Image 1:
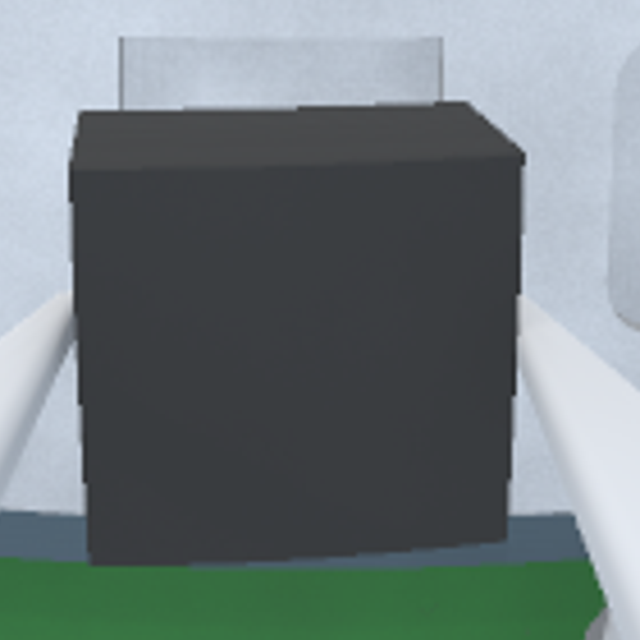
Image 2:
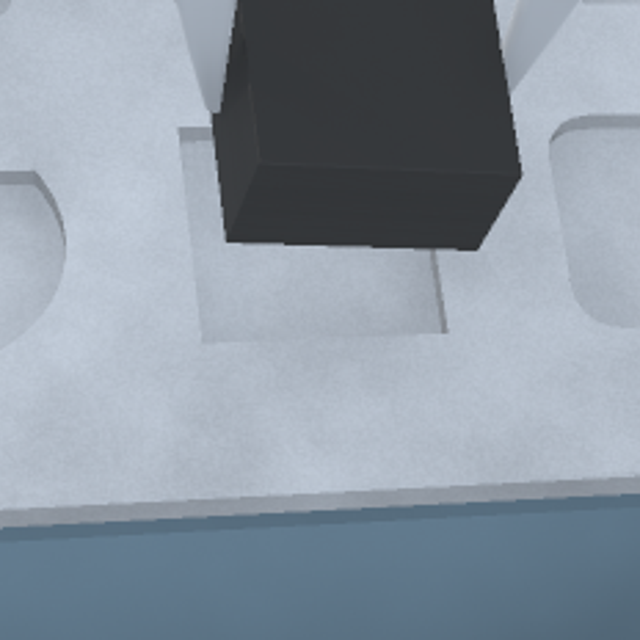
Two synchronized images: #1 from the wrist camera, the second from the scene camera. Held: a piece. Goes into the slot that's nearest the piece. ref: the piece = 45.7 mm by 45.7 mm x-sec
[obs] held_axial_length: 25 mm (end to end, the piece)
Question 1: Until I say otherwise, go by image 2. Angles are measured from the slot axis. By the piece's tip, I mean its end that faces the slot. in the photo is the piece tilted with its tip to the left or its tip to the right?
left

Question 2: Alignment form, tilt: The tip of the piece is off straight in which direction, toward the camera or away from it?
The tip is off straight by 2.0° toward the camera.

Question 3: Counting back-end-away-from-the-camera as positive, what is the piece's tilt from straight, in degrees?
2.0 degrees

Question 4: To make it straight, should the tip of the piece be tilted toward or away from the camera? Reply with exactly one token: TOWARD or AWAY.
AWAY

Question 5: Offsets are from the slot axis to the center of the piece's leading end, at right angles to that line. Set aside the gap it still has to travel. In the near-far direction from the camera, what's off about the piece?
It's too near the camera.

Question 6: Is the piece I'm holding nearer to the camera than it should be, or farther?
It's nearer than it should be.

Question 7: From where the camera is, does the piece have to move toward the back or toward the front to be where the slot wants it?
back
